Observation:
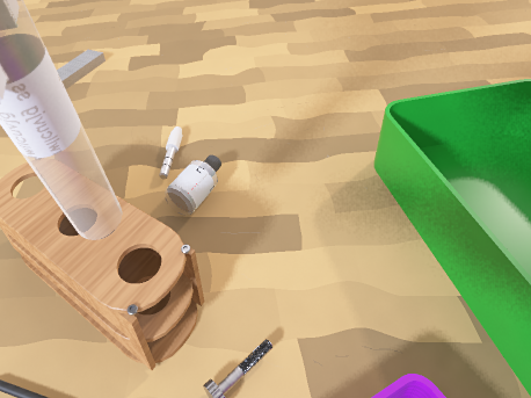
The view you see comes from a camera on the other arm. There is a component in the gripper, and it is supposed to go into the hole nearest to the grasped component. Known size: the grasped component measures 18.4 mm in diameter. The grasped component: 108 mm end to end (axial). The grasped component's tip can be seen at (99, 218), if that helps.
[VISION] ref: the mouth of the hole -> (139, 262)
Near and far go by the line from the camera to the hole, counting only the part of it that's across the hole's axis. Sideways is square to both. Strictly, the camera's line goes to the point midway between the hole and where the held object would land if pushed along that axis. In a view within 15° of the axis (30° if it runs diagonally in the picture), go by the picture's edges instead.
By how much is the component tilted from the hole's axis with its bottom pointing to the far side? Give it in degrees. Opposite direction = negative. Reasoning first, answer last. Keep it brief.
If it were straight, the component would be seen about 43° from end-on
It's seen about 32° from end-on
Its rear end leans 43 - 32 = 11° to the near side, so its bottom points to the far side
Answer: 11

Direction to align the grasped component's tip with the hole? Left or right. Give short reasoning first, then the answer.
Bottom at (99, 218), hole at (139, 262)
Gap along the axis ≈ 35.8 mm
Pushed straight in, it lands at (120, 270)
Its miss has a component of 20.6 px left
Scale that way ≈ 2.35 px/mm
Offset = 20.6 / 2.35 = 8.8 mm
Answer: right

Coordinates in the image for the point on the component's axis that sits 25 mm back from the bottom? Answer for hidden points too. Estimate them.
(79, 184)

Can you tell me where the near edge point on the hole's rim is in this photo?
(146, 281)

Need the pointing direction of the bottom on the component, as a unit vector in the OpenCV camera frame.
[0.10, 0.64, 0.77]

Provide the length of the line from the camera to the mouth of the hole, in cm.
19.1 cm

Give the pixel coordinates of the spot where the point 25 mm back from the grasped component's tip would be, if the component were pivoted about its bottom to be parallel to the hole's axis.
(80, 172)
